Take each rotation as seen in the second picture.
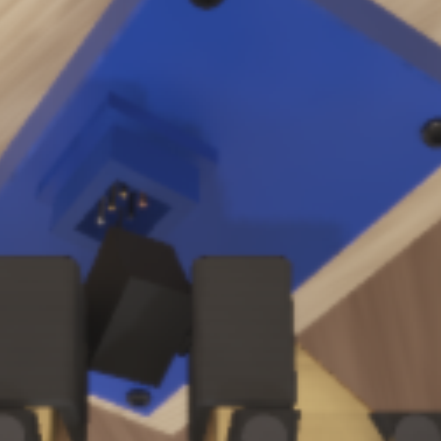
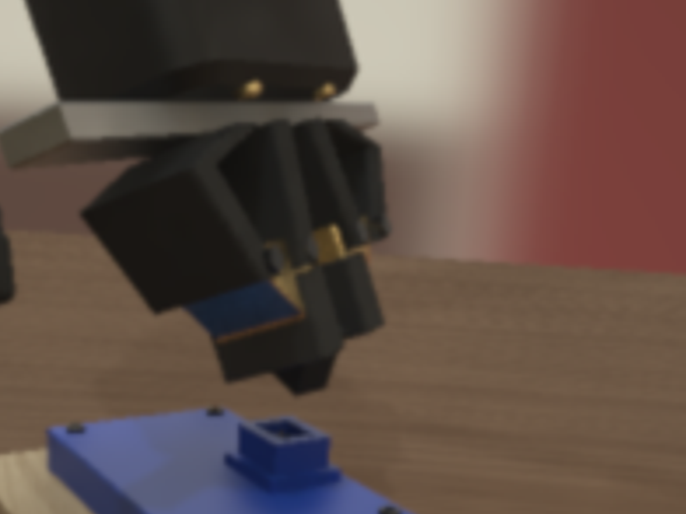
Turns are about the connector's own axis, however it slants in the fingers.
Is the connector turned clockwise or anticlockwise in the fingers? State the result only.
clockwise
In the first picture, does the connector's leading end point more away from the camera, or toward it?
away
